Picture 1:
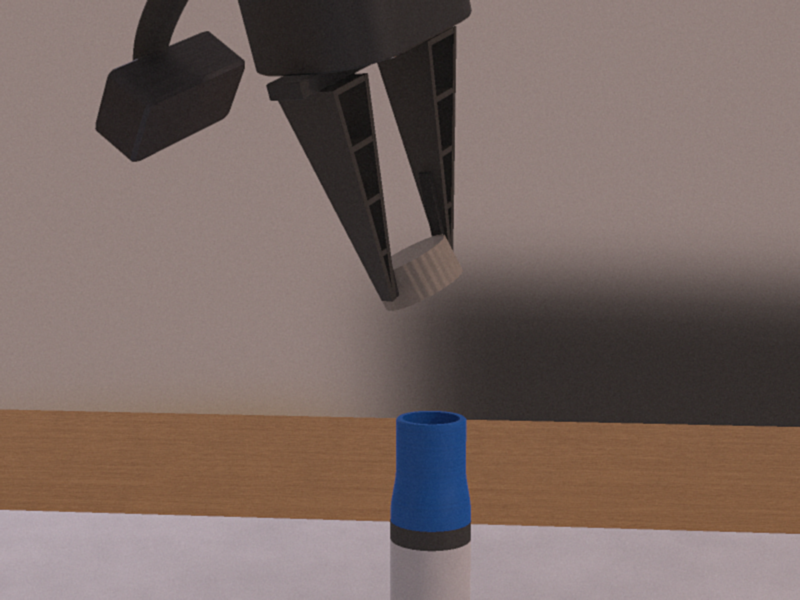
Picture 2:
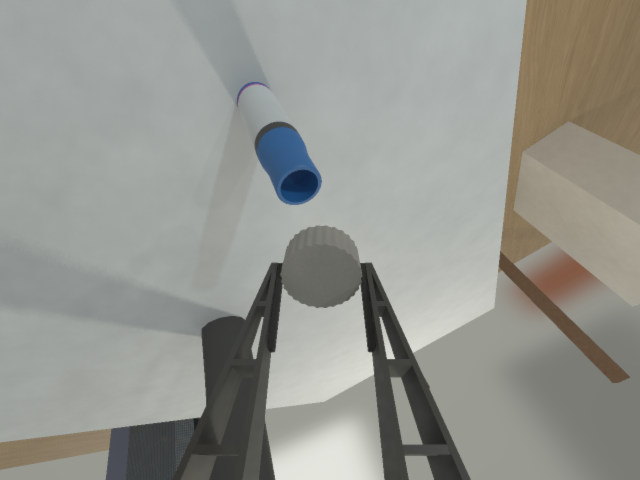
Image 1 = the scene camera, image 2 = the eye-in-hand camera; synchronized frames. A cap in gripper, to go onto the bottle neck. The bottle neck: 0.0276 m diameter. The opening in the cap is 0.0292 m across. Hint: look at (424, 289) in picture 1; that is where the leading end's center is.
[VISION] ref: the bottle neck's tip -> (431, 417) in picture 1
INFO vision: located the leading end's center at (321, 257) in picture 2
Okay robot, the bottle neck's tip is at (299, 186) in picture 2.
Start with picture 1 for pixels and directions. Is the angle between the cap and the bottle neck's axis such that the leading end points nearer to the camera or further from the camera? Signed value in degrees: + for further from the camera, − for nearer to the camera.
7
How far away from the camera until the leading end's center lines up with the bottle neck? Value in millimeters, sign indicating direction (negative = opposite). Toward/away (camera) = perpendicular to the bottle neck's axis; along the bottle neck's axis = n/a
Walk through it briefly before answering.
Picture 1: leading end at (424, 289), bottle neck at (431, 417)
Picture 2: leading end at (321, 257), bottle neck at (299, 186)
Let g be the gap along the axis, d the offset away from picture 1's camera, and s the offset to the right in picture 1
s ≈ -2.9 mm
In picture 1 it looks 48.8 mm out along the axis: 0.98 g + 0.22 d = 48.8
In picture 2 it looks -5.6 mm across the axis (right is positive): 0.96 d + 0.29 s = -5.6
Solving: g = 50.9 mm, d = -5.0 mm
Final answer: 5.0
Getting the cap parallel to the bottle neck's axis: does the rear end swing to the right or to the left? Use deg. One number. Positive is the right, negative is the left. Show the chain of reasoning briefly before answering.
Leading end at (424, 289)
10 mm back along its center line: (412, 266)
If it were straight, that would be at (424, 263)
The difference has a component of 12.2 px to the left
At about 2.63 px/mm, that's 12.2 / 2.63 = 4.6 mm
Its rear end leans asin(4.6 / 10) = 27° that way, so its leading end points to the right
Final answer: 27
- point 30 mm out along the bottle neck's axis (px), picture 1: (431, 342)
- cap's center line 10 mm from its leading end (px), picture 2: (321, 271)
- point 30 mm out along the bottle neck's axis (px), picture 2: (317, 222)
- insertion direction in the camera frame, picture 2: [-0.35, -0.72, 0.60]
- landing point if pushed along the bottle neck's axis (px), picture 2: (290, 189)
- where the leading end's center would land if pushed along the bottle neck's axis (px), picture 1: (423, 420)
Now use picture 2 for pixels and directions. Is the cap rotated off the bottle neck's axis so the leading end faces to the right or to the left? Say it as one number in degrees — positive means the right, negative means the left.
14
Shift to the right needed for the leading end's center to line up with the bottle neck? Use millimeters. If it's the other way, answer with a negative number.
5.7
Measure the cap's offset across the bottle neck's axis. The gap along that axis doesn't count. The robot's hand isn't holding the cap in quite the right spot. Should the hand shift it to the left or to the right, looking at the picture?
It should shift it to the right.
